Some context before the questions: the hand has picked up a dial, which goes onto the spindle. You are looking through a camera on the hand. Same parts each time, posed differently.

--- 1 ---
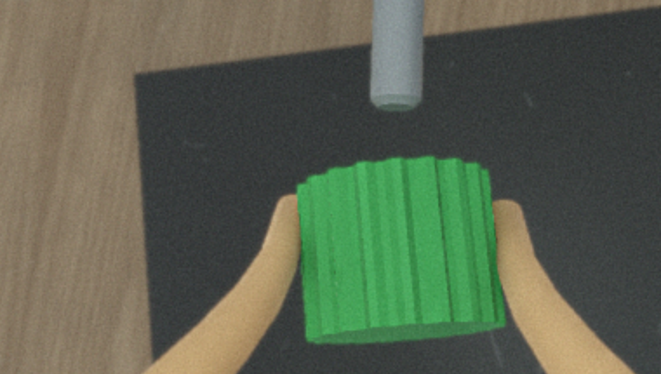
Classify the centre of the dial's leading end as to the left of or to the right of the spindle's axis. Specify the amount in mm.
0.3 mm left
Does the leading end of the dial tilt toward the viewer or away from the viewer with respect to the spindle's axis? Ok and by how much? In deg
6 degrees away
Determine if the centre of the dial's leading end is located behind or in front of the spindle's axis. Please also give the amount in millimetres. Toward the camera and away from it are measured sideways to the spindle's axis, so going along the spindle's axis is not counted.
4.9 mm behind
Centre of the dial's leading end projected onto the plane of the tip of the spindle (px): (393, 115)

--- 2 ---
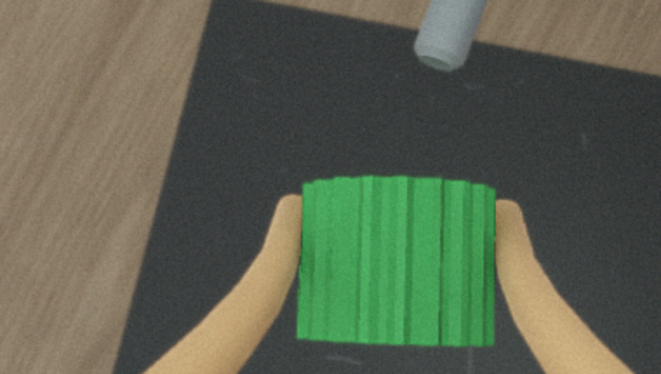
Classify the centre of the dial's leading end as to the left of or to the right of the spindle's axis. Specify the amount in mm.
1.2 mm right
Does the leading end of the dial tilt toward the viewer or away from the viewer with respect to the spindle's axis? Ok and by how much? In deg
1 degree away
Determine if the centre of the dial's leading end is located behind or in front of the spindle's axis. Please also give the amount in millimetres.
8.6 mm behind
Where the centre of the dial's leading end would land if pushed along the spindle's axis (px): (438, 82)

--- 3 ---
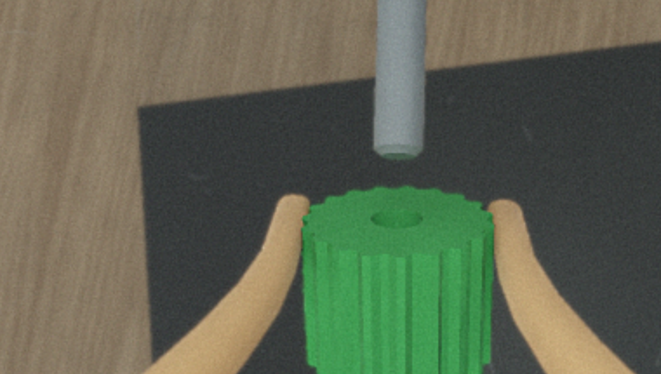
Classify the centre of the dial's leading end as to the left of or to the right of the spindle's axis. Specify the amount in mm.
0.0 mm
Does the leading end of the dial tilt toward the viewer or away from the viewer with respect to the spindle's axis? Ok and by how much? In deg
29 degrees toward
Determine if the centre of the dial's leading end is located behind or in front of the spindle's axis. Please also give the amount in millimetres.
0.0 mm
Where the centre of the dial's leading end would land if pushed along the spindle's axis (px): (398, 156)

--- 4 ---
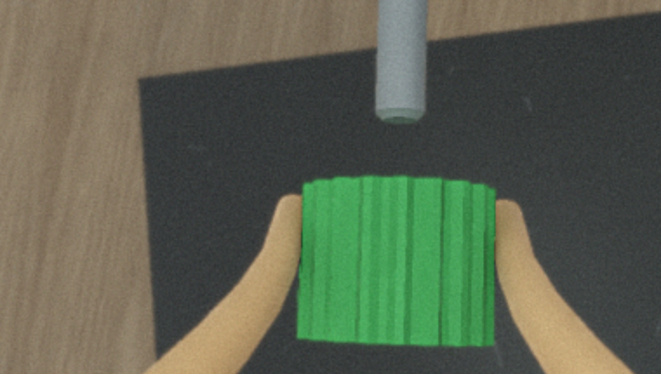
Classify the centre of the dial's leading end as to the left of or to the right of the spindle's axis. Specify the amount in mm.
0.0 mm
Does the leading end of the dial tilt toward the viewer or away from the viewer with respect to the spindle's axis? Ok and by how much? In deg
0 degrees
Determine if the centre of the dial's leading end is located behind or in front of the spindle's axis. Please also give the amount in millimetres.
0.0 mm
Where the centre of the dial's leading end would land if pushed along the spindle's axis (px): (400, 120)

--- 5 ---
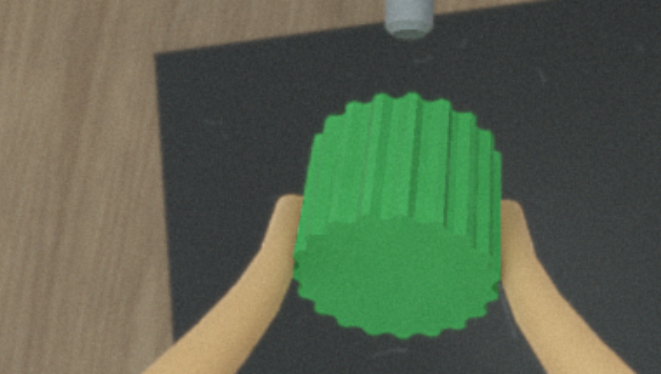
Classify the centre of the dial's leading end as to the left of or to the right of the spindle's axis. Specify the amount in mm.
0.1 mm left
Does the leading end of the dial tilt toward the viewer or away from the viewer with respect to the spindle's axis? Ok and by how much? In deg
34 degrees away
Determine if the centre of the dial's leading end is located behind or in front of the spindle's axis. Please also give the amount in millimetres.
0.1 mm behind
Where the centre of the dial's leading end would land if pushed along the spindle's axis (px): (408, 34)

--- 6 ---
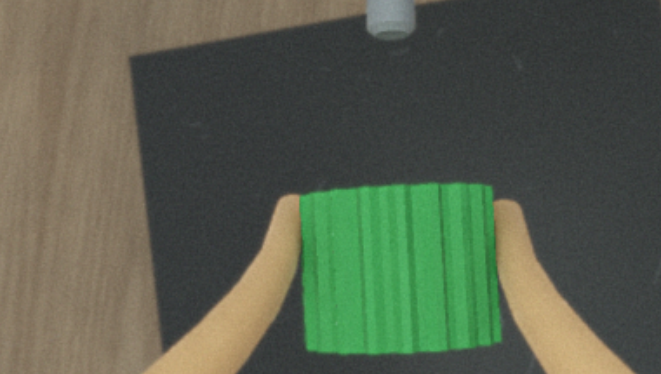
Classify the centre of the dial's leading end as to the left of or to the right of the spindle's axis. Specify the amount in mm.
0.0 mm
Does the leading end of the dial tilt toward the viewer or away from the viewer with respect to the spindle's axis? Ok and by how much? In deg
2 degrees toward
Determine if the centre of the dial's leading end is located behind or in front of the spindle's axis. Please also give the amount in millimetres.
1.5 mm in front
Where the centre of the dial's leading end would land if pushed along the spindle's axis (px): (391, 32)

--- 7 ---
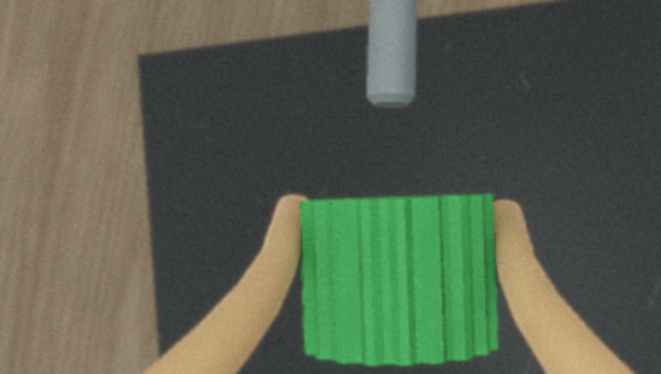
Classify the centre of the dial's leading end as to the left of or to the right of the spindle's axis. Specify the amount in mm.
1.0 mm right
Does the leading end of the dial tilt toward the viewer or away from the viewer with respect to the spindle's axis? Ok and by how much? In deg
6 degrees toward
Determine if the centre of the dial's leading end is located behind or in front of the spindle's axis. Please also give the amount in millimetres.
4.6 mm in front
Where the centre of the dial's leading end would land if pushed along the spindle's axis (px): (397, 98)

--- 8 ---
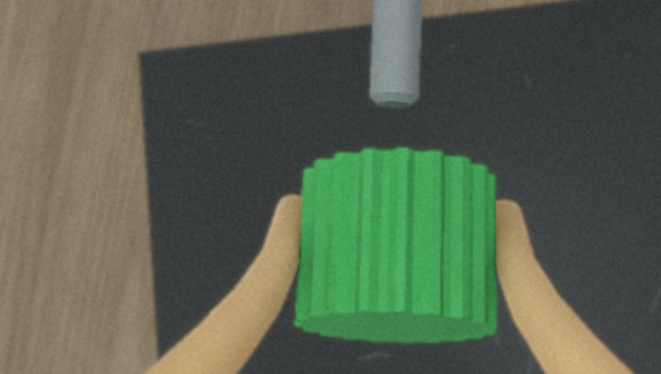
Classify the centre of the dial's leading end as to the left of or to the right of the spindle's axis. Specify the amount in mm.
0.9 mm right
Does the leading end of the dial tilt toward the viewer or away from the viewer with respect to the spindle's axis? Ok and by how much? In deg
12 degrees away
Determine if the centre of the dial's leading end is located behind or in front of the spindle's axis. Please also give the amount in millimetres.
1.4 mm in front
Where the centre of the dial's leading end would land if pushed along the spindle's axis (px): (400, 102)
